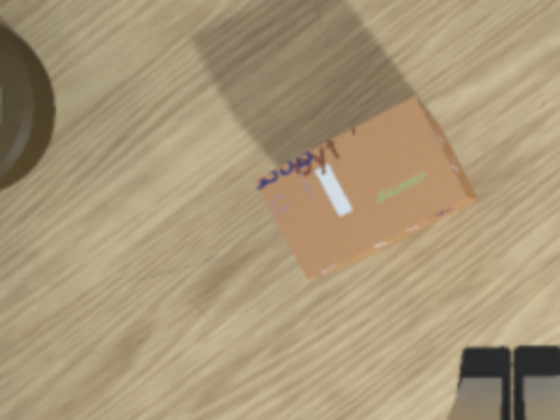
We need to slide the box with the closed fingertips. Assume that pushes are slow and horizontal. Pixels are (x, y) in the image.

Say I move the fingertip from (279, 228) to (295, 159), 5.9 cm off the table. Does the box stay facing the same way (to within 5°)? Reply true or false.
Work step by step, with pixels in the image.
In the image, it goes mostly up.
The center of mass is at (383, 191).
The push's line passes left of the center of mass.
Pushing up, left of the center of mass, turns it clockwise.
Answer: false
